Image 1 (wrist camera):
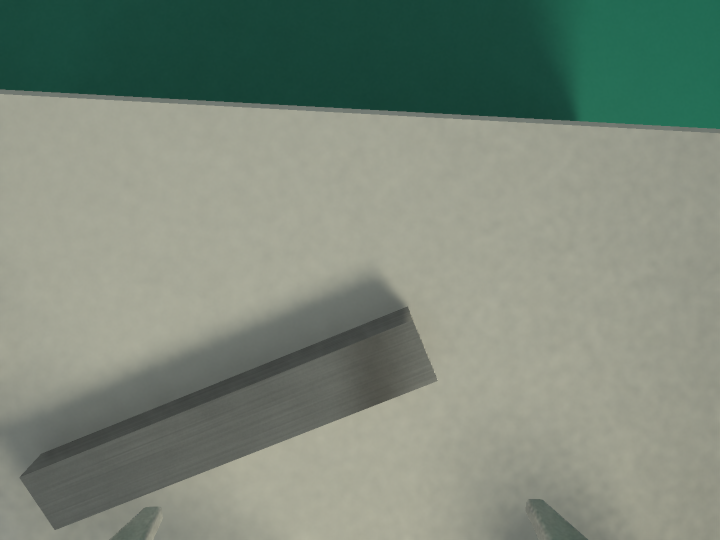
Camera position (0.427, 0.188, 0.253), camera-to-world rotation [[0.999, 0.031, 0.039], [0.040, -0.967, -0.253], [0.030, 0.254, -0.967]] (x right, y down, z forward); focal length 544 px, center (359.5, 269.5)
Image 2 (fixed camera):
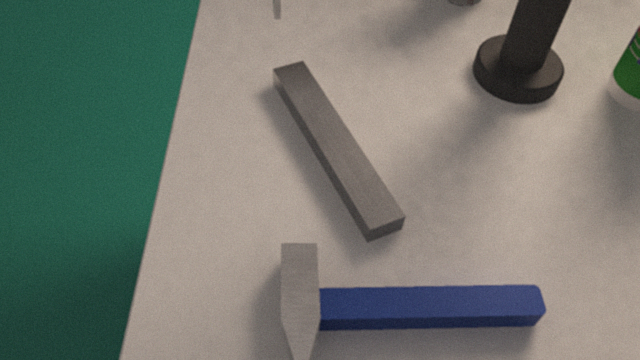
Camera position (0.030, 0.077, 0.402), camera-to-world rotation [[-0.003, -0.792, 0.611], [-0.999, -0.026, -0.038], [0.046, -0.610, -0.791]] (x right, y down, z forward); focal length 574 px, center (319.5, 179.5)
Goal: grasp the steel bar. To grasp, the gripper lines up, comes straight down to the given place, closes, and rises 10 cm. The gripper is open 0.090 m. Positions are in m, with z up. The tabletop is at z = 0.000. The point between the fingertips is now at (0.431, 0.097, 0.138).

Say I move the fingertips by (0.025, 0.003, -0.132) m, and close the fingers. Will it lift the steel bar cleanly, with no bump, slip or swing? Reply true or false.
false

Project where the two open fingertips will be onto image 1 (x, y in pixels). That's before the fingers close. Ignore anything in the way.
(303, 319) and (489, 317)

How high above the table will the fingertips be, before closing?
0.005 m
